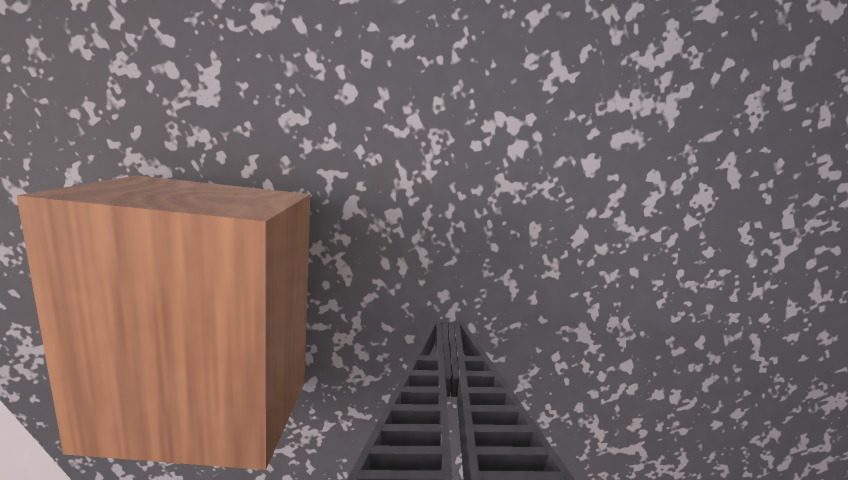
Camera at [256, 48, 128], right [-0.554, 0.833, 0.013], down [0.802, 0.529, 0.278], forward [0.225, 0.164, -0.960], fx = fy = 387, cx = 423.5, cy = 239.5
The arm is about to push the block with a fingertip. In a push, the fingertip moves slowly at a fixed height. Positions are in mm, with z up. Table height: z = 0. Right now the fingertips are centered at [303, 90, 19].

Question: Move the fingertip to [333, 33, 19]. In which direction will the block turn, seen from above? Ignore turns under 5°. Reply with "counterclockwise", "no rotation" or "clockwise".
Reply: no rotation
